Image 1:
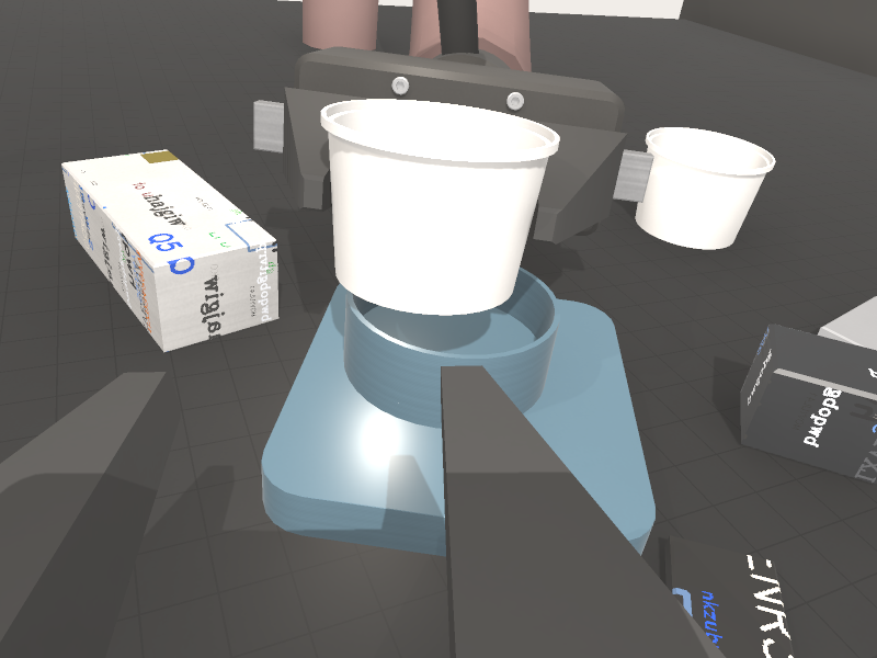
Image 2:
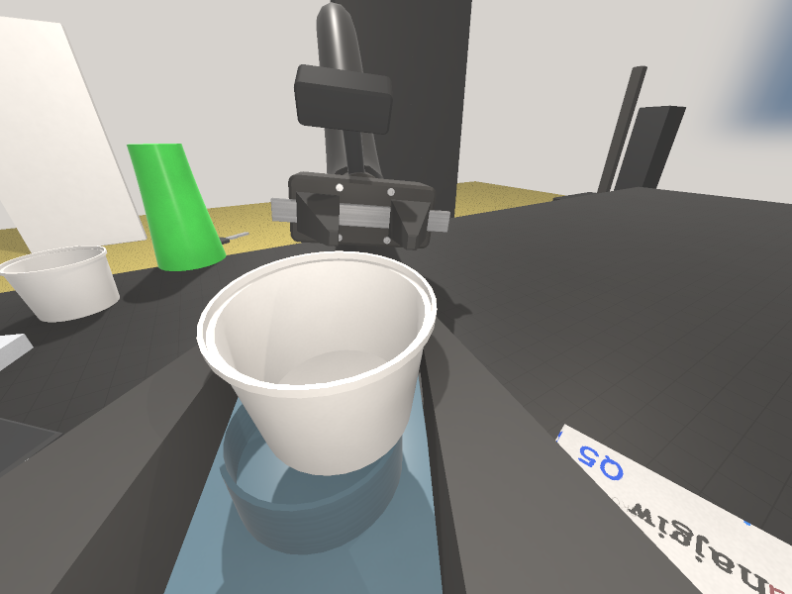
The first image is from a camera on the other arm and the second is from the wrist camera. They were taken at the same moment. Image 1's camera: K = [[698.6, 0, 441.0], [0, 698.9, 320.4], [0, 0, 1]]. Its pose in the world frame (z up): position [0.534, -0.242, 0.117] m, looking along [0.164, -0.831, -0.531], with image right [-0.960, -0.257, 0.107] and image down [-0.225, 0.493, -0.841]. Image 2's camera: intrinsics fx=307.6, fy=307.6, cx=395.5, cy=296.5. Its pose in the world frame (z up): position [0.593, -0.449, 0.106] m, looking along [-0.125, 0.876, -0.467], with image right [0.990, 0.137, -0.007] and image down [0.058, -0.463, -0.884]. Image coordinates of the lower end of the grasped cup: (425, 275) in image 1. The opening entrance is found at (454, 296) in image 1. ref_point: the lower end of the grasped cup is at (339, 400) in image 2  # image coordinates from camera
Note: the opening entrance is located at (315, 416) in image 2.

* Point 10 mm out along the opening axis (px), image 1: (459, 259)
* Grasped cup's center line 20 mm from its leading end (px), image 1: (433, 194)
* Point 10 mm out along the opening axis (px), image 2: (310, 391)
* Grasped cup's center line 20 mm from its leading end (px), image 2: (331, 351)
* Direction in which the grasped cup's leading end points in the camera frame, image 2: [-0.01, 0.83, 0.56]
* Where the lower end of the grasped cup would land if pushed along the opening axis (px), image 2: (340, 413)
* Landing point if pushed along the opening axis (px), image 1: (423, 293)

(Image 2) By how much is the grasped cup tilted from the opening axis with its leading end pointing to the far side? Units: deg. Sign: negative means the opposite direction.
+6

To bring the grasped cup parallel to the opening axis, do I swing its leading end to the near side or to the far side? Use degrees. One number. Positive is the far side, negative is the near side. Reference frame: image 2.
-6

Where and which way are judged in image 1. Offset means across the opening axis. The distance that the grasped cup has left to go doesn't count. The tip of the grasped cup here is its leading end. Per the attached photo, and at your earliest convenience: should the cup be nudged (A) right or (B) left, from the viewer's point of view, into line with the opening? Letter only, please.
A

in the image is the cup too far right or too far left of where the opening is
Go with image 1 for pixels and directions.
too far left
